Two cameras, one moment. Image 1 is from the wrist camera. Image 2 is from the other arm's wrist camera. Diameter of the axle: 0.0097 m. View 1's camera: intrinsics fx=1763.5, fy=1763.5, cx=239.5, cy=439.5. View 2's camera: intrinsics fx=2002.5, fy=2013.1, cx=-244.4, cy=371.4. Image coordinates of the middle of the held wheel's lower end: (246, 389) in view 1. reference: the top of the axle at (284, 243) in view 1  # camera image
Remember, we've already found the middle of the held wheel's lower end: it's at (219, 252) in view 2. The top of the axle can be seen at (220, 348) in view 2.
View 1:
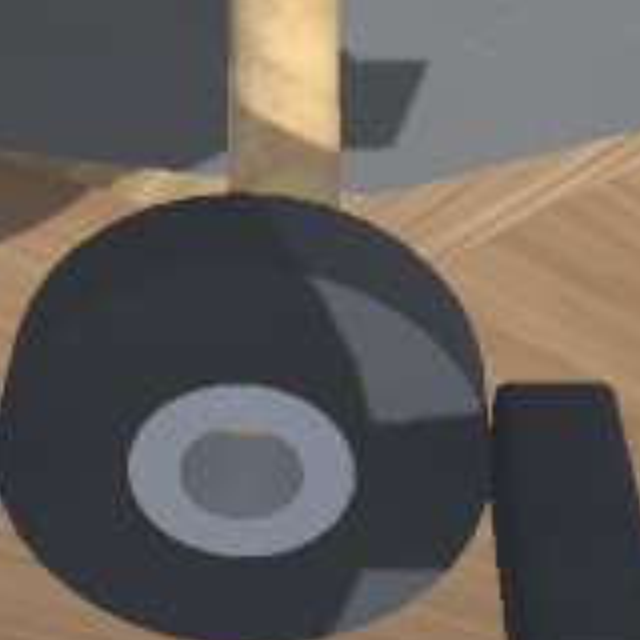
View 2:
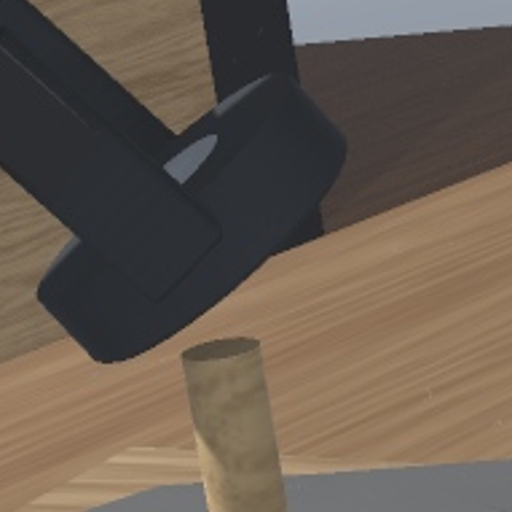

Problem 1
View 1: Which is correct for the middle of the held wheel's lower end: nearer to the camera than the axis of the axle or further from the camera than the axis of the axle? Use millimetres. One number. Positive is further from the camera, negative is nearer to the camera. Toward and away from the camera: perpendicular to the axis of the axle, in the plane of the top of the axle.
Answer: 2
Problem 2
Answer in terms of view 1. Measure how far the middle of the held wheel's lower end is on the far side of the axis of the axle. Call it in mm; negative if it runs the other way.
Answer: 2
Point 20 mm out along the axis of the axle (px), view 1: (285, 465)
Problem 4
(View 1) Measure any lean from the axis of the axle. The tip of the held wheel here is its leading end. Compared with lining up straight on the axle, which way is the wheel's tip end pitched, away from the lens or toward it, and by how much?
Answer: Away from the lens, 31°
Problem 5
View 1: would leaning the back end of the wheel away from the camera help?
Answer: yes
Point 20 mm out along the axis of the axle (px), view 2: (192, 191)
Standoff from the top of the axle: 13 mm
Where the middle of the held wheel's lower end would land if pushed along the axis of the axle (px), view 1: (247, 252)
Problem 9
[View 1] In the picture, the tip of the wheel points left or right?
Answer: right
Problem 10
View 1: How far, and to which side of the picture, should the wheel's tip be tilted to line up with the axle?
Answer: 2° to the left
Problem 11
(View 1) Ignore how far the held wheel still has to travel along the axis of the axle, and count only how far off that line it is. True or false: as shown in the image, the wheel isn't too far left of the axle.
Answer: False
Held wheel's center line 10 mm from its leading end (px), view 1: (241, 466)
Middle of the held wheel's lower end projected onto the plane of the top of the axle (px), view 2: (237, 352)
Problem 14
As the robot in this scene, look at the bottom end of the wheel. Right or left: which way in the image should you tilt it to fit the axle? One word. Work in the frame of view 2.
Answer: left
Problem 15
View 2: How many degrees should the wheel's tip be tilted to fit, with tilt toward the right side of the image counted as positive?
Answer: -31°
